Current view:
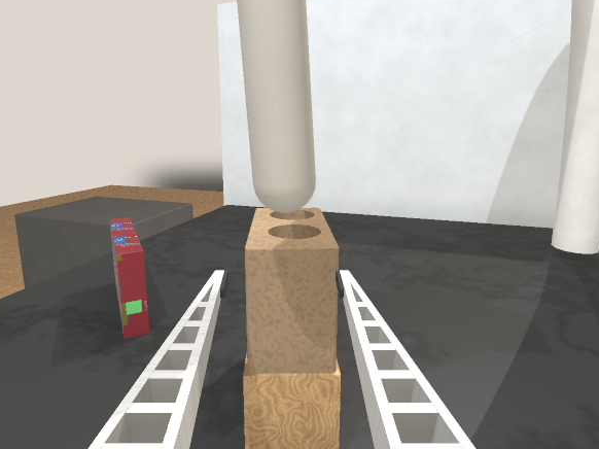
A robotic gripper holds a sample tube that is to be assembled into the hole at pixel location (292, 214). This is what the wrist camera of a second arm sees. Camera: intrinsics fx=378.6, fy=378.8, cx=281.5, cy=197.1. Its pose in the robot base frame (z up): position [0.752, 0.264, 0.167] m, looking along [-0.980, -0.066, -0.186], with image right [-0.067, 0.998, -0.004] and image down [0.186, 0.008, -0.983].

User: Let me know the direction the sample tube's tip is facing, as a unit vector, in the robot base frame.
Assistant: [-0.01, 0.07, -1.00]
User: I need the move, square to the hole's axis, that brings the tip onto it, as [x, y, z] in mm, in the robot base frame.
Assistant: [-82.6, -0.9, 0.0]
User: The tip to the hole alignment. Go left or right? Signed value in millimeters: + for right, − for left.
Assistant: 2.9
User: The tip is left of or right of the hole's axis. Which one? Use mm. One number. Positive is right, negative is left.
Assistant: -2.9
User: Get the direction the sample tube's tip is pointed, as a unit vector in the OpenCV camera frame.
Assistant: [0.07, 0.98, 0.20]
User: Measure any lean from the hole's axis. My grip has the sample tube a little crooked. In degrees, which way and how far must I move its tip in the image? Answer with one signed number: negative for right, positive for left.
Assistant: 4°
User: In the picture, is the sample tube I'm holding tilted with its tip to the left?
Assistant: No
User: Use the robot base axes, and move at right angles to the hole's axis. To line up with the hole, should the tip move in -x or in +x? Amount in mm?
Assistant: Hard to tell from this view: somewhere between 88.0 mm -x and 75.0 mm -x. A closer look or another angle would help.
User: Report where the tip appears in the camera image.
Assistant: (286, 211)
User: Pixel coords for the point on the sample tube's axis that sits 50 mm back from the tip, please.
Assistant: (278, 91)
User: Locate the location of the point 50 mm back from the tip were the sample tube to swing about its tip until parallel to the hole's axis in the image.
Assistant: (286, 91)
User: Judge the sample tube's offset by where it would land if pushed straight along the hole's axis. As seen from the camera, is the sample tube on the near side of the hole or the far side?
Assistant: near
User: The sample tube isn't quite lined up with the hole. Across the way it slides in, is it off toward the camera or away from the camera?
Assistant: toward
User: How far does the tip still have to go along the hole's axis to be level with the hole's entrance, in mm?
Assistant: 20.8 mm
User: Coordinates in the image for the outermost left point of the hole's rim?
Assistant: (269, 214)
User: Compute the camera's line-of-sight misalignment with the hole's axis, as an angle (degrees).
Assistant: 77 degrees
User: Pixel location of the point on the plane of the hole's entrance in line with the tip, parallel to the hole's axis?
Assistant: (286, 257)
